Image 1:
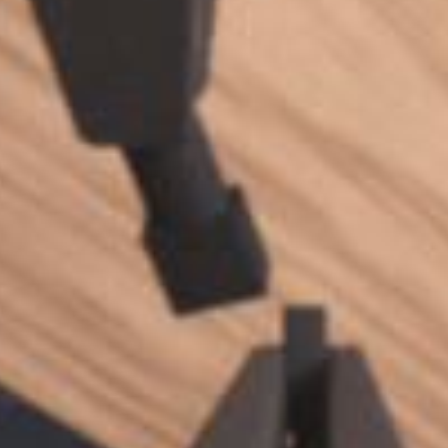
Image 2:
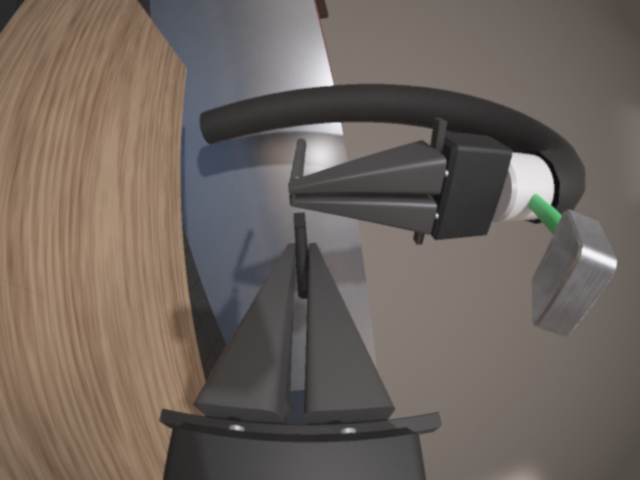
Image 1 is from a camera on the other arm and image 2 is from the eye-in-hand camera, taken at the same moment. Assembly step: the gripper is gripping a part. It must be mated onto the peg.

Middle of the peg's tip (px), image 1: (303,306)
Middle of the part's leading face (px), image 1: (223,291)
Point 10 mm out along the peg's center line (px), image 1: (300,233)
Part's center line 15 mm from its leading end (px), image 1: (180,184)
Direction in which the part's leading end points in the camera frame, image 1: [0.27, 0.76, 0.59]
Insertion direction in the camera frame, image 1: [0.02, 0.84, 0.55]
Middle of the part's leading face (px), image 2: (299,218)
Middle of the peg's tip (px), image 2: (293,202)
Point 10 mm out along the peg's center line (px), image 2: (292,211)
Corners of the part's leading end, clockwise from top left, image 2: (293,212), (304,211), (305,224), (294,225)
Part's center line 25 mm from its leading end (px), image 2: (301,250)
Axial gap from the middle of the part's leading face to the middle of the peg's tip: 4.3 mm
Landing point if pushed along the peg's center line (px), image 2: (299,214)
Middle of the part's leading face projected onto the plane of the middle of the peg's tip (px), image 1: (226,323)
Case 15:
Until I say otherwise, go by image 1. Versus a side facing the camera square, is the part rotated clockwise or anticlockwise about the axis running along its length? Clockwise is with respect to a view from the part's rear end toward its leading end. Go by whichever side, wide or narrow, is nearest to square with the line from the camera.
Clockwise
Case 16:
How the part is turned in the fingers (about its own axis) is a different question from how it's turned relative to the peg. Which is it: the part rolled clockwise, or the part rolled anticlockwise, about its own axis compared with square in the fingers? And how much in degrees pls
1° clockwise
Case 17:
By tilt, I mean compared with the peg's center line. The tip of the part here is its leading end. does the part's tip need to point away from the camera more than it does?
no
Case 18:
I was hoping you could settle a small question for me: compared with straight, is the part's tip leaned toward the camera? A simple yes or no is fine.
No
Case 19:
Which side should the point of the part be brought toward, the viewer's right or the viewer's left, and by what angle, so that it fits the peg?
The viewer's left, 15°
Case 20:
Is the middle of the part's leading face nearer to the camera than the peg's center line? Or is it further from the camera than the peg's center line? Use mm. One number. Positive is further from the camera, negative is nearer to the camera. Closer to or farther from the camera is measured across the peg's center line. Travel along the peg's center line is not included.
-2.6
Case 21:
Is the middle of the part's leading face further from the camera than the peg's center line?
No
